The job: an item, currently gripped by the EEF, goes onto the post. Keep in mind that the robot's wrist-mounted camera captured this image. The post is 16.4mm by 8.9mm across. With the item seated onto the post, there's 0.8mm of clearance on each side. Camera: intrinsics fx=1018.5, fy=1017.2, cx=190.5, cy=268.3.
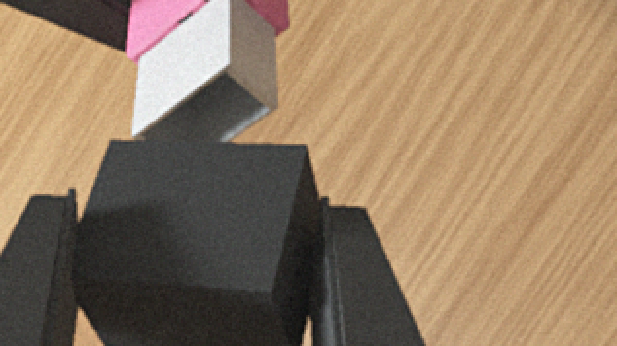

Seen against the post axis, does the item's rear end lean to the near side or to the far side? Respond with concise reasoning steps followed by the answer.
If it were straight, the item would be seen about 43° from end-on
It's seen about 54° from end-on
Its rear end leans 54 - 43 = 11° to the far side, so its leading end points to the near side
Final answer: far side
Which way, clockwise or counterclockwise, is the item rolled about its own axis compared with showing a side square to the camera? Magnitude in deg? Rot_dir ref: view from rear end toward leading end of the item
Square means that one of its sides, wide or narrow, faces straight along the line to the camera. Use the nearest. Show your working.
Across its leading end, its midline runs from (130, 179) to (318, 187)
Square to the camera, that would run from (126, 155) to (316, 211)
So it's rolled about 23° counterclockwise
Final answer: 23° counterclockwise
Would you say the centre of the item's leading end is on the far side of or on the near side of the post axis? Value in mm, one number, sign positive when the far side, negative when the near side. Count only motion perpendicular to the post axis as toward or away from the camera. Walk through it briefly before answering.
Leading end at (221, 183), post at (204, 122)
Gap along the axis ≈ 13.1 mm
Pushed straight on, it lands at (222, 108)
Its miss has a component of 14.3 px to the near side
Scale that way ≈ 6.4 px/mm
Offset = 14.3 / 6.4 = 2.2 mm
Final answer: -2.2
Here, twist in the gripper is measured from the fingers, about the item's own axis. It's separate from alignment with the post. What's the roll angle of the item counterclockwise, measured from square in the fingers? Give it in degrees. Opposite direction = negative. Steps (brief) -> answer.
Across its leading end, its midline runs from (130, 179) to (318, 187)
Square in the fingers, that would run from (125, 163) to (319, 204)
So it's rolled about 16° counterclockwise
Final answer: 16
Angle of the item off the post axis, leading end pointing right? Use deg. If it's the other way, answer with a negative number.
12
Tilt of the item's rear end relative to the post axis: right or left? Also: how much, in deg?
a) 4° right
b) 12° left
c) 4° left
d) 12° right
b
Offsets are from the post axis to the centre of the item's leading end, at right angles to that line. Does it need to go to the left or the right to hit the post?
left
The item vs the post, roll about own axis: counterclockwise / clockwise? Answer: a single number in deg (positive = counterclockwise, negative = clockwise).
-31
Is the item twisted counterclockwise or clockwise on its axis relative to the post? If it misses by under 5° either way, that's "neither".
clockwise
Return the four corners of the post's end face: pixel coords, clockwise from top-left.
(131, 137), (228, 63), (278, 108), (182, 175)
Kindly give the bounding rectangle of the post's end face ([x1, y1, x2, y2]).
[131, 63, 278, 175]
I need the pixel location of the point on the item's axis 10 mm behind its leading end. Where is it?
(200, 256)
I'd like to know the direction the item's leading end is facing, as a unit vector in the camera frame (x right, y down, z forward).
[0.24, -0.83, 0.51]
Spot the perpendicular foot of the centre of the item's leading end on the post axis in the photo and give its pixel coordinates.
(201, 197)
